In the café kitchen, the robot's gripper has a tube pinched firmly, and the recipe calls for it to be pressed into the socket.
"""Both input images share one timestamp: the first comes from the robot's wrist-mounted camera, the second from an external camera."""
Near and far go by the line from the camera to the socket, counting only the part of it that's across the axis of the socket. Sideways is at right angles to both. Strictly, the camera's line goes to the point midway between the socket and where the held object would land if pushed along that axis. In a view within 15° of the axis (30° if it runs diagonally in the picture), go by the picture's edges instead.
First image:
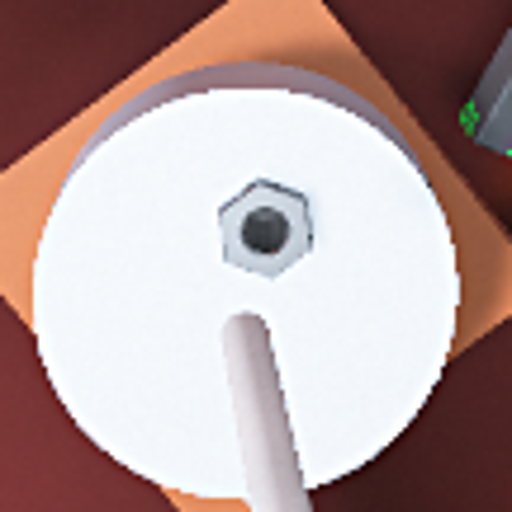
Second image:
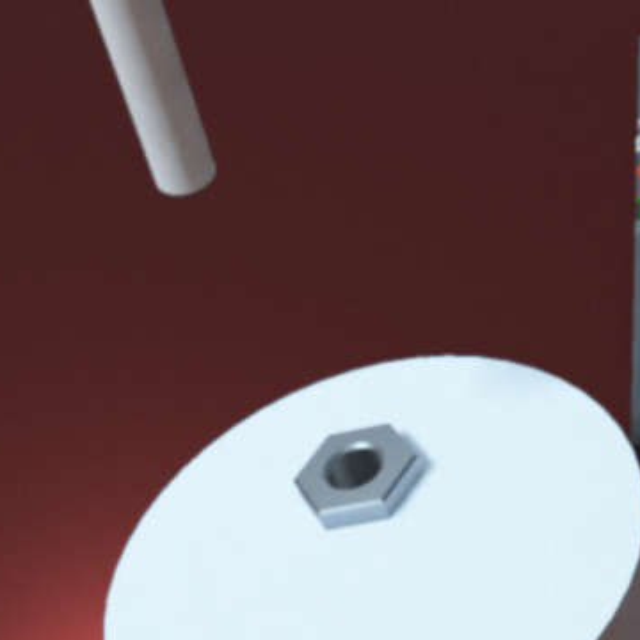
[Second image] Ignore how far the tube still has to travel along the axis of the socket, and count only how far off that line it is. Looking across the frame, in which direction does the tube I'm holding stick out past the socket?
To the left.
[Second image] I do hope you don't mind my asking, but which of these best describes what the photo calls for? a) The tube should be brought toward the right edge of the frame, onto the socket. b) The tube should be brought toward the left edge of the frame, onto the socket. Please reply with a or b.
a
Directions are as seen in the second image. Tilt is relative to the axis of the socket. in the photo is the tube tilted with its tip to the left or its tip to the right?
left
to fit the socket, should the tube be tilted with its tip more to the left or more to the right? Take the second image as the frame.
right
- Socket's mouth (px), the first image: [265, 231]
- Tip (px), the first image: [244, 333]
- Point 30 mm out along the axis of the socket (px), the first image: [267, 299]
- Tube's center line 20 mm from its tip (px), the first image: [261, 413]
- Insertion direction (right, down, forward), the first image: [-0.06, -0.07, 1.00]
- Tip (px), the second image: [185, 175]
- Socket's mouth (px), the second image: [353, 466]
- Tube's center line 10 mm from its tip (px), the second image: [158, 94]
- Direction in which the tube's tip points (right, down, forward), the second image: [0.13, 0.66, 0.74]
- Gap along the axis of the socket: 44.0 mm
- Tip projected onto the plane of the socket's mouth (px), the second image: [329, 475]
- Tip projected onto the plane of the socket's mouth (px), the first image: [244, 229]
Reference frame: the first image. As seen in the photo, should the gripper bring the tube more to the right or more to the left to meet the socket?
It should bring it more to the right.
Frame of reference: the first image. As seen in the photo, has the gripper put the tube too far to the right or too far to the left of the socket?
It has put it too far to the left.
